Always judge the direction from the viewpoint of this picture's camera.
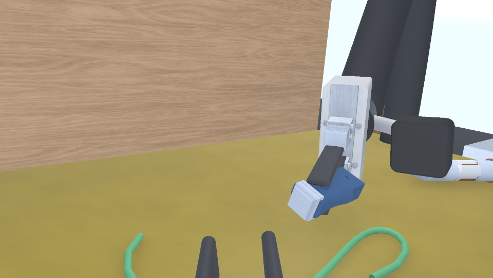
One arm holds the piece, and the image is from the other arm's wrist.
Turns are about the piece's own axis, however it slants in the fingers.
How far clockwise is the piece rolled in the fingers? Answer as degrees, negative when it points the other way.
18.1
